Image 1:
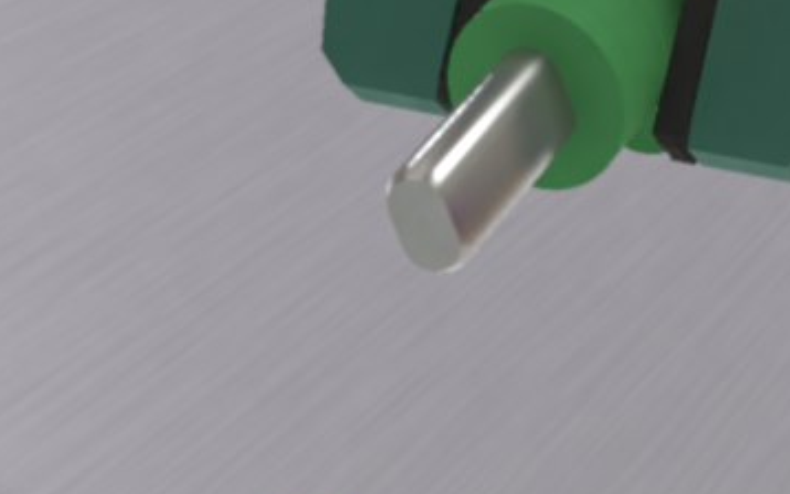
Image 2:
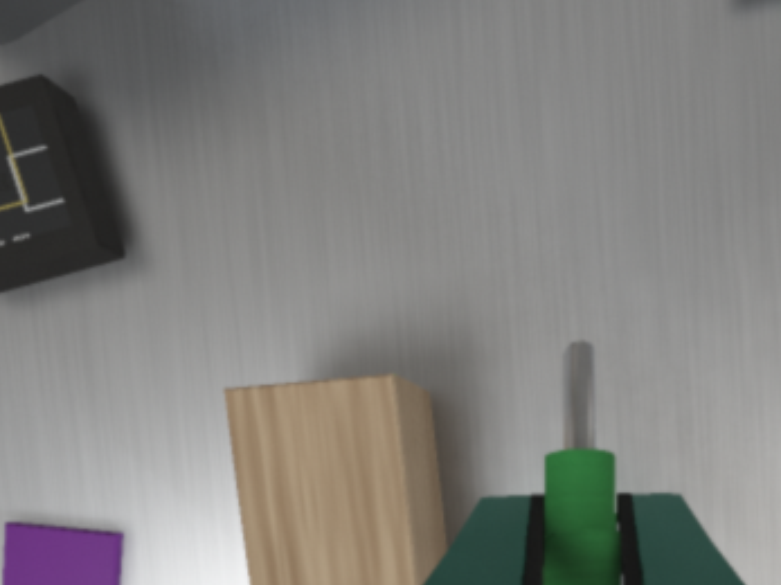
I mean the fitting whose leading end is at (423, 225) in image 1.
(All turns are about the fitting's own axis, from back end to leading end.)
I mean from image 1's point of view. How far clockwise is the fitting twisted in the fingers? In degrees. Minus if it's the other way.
-25
